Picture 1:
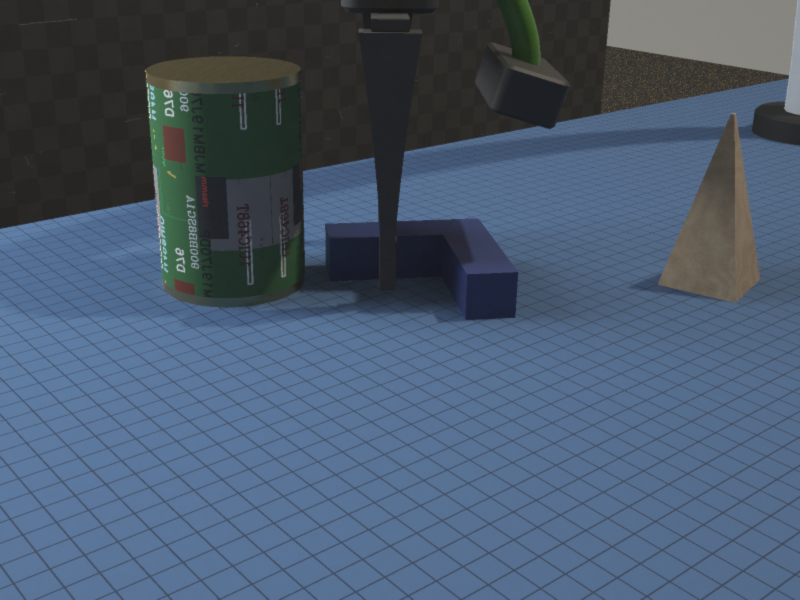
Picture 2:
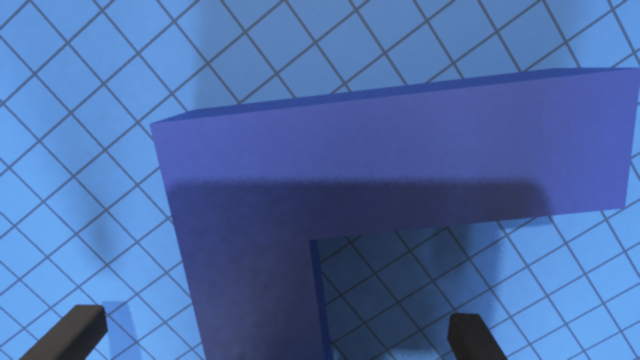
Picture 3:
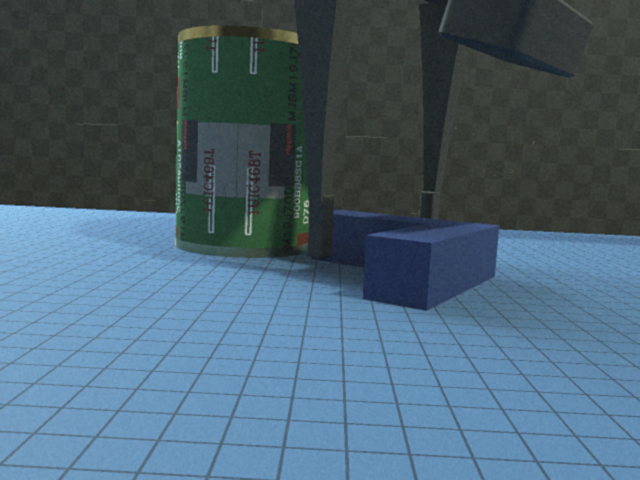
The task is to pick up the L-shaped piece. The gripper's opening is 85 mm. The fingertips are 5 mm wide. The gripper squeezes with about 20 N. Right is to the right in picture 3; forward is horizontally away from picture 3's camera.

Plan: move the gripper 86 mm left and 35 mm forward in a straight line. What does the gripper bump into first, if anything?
The can
